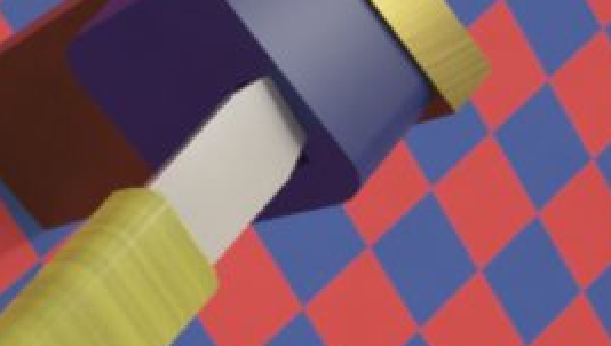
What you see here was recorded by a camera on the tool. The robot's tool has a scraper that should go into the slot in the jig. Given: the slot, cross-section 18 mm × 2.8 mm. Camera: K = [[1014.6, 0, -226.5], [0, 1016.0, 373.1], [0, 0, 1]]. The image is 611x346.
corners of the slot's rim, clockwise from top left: (235, 85), (247, 80), (311, 162), (298, 166)
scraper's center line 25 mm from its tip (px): (195, 207)
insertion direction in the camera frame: [0.67, -0.71, 0.21]
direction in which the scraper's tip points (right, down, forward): [0.68, -0.69, 0.25]
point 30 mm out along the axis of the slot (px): (166, 247)
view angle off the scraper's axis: 48°

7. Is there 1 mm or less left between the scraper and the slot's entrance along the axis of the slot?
yes
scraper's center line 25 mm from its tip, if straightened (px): (194, 211)
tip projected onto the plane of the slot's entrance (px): (287, 105)

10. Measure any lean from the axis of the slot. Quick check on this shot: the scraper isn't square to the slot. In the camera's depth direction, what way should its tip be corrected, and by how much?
Toward the camera, 2°

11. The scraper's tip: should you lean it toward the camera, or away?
toward

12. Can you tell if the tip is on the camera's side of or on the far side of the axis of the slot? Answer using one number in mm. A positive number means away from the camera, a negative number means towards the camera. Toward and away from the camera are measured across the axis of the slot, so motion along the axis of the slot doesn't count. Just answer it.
-5.4

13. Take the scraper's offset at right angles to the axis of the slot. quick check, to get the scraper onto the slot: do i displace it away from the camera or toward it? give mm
away from the camera, 5.4 mm

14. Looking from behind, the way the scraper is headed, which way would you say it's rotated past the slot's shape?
Clockwise.

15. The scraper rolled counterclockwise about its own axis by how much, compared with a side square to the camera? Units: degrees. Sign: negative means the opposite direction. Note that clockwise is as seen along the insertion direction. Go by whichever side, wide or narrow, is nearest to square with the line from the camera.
-28
